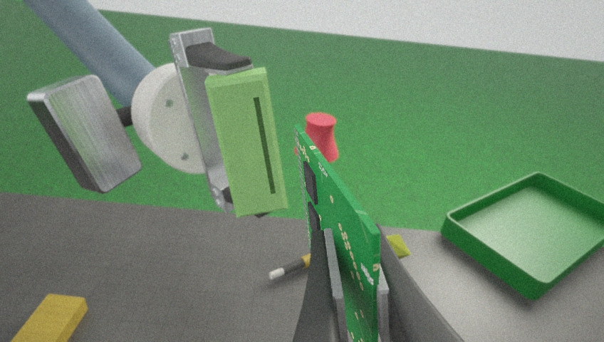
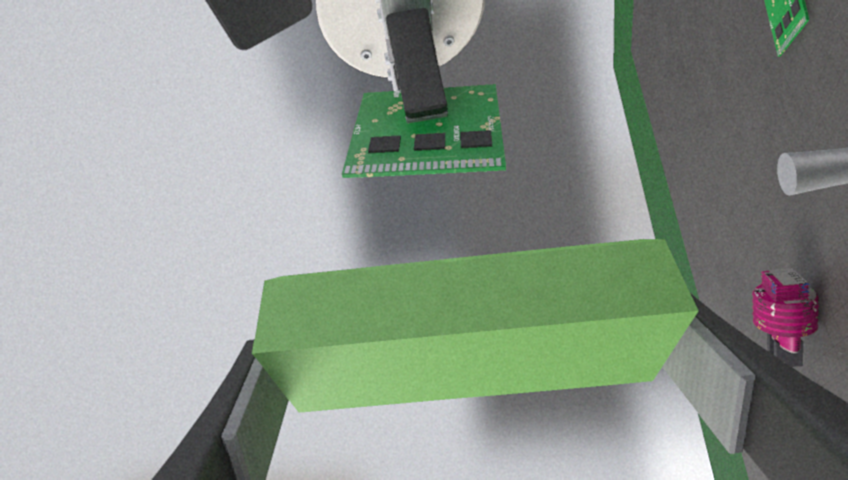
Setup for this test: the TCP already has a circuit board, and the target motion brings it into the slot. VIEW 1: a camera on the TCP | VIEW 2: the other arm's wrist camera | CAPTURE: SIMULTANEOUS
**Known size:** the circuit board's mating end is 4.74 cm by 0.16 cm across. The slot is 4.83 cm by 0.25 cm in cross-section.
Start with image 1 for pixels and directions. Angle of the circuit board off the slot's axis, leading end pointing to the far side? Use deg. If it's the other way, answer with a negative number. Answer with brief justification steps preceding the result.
Leading end at (304, 190)
30 mm back along its center line: (339, 254)
If it were straight, that would be at (322, 249)
The difference has a component of 9.6 px to the far side
At about 3.14 px/mm, that's 9.6 / 3.14 = 3.1 mm
Its rear end leans asin(3.1 / 30) = 6° that way, so its leading end points to the near side
=> -6

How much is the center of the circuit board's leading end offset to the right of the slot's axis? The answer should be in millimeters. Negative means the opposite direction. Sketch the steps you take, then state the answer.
Leading end at (304, 190), slot at (265, 148)
Gap along the axis ≈ 52.3 mm
Pushed straight in, it lands at (286, 134)
Its miss has a component of 23.9 px right
Scale that way ≈ 2.2 px/mm
Offset = 23.9 / 2.2 = 10.9 mm
=> 10.9

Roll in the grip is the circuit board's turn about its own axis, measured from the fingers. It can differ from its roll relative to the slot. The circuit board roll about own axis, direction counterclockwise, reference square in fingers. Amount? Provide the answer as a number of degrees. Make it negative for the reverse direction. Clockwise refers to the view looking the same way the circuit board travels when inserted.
-1

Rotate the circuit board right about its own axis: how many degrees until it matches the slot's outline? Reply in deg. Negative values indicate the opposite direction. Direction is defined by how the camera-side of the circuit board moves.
0

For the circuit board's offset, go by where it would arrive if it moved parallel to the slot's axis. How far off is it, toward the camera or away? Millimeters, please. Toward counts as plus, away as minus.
+4.4 mm

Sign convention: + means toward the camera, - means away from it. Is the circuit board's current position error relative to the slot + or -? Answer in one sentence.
The error is +.

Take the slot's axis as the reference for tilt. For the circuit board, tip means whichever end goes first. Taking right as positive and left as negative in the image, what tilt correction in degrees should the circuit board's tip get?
8°

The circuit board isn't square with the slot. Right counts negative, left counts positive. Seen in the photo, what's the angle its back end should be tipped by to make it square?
8°
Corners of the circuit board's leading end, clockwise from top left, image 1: (293, 126), (298, 125), (312, 243), (308, 244)
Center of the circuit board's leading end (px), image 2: (422, 172)
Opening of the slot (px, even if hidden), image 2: (457, 309)
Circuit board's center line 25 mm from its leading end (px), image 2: (426, 126)
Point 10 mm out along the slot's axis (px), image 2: (452, 270)
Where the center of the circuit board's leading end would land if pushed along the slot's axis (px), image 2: (437, 336)
